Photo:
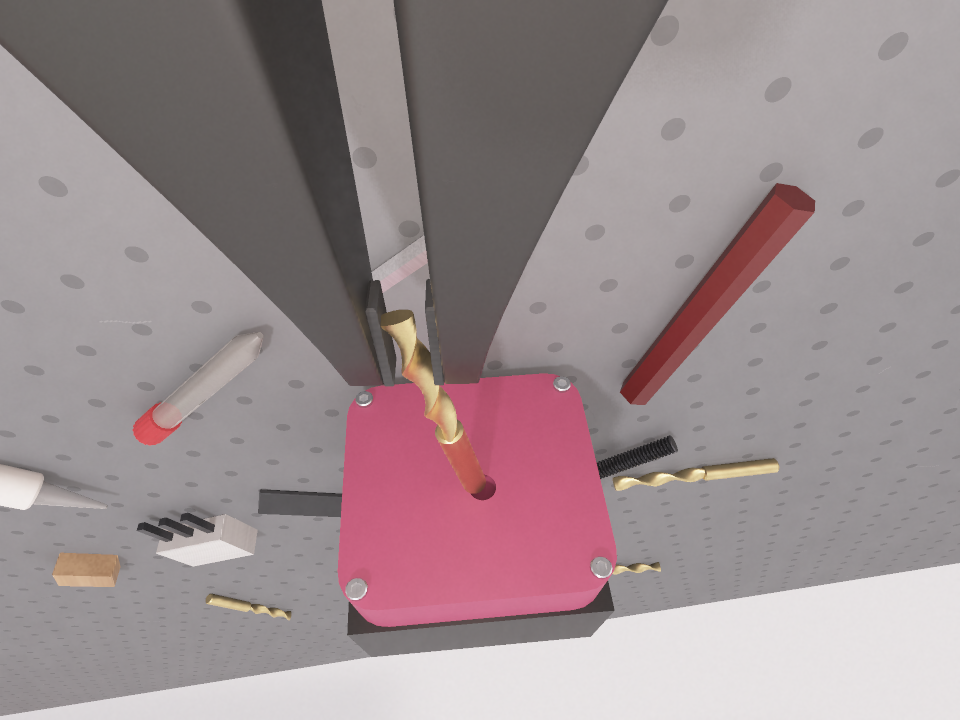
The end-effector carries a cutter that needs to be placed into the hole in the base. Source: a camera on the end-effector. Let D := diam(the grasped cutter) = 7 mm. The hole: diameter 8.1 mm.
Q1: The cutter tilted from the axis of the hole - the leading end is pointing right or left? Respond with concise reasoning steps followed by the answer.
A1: Leading end at [474, 483]
50 mm back along its center line: [434, 400]
If it were straight, that would be at [472, 388]
The difference has a component of 38.0 px left
At about 4.61 px/mm, that's 38.0 / 4.61 = 8.2 mm
Its tail end leans asin(8.2 / 50) = 9° that way, so its leading end points right
=> Right
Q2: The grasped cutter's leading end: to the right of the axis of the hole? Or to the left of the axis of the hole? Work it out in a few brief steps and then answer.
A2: Leading end at [474, 483], hole at [482, 487]
Gap along the axis ≈ 0.6 mm
Pushed straight in, it lands at [474, 483]
Its miss has a component of 7.7 px left
Scale that way ≈ 3.41 px/mm
Offset = 7.7 / 3.41 = 2.3 mm
=> Left
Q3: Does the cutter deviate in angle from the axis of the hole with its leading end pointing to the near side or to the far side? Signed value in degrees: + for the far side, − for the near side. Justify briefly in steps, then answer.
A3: Leading end at [474, 483]
50 mm back along its center line: [434, 400]
If it were straight, that would be at [472, 388]
The difference has a component of 9.7 px to the near side
At about 3.87 px/mm, that's 9.7 / 3.87 = 2.5 mm
Its tail end leans asin(2.5 / 50) = 3° that way, so its leading end points to the far side
=> +3
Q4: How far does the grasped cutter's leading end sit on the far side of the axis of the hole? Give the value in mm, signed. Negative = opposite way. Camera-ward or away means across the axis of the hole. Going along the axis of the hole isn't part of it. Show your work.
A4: Leading end at [474, 483], hole at [482, 487]
Gap along the axis ≈ 0.6 mm
Pushed straight in, it lands at [474, 483]
Its miss has a component of 3.3 px to the far side
Scale that way ≈ 3.19 px/mm
Offset = 3.3 / 3.19 = 1.0 mm
=> +1.0
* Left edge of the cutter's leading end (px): [465, 483]
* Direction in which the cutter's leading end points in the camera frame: [0.18, 0.53, 0.83]
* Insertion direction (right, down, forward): [0.01, 0.58, 0.82]
